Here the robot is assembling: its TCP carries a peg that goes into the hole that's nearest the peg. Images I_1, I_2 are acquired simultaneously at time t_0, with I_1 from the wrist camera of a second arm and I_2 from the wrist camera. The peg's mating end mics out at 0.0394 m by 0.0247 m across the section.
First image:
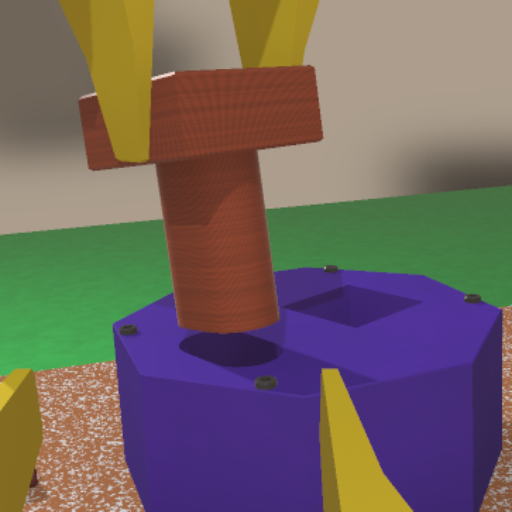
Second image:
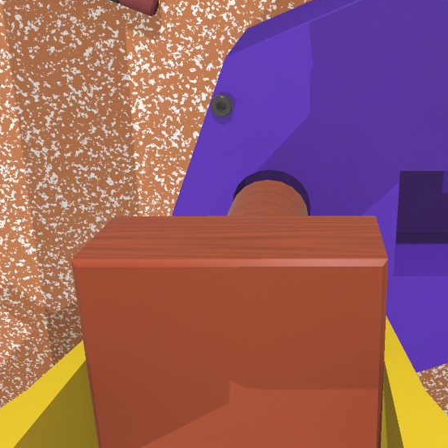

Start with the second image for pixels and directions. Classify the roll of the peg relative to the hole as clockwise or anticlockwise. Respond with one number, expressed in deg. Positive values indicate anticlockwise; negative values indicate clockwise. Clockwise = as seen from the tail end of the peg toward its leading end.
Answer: 0.0
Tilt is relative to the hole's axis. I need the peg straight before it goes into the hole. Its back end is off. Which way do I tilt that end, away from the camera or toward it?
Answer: Away from the camera.
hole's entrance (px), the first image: (229, 347)
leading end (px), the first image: (228, 321)
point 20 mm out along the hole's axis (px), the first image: (226, 290)
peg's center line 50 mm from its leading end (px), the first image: (207, 172)
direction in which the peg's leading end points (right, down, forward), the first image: [0.13, 0.99, 0.10]
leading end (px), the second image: (269, 239)
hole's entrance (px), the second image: (272, 225)
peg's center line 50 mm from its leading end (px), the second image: (253, 317)
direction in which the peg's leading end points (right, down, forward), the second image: [-0.01, -0.31, 0.95]
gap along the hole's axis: 9 mm
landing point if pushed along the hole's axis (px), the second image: (272, 225)
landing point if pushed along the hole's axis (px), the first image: (229, 347)
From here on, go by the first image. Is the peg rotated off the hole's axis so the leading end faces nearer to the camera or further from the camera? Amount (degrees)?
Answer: nearer, 5.8°
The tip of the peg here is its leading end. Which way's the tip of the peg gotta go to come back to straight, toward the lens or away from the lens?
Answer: Away
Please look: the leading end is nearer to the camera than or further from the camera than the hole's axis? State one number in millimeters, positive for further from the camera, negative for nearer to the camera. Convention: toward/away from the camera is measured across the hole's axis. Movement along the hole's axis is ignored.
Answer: 0
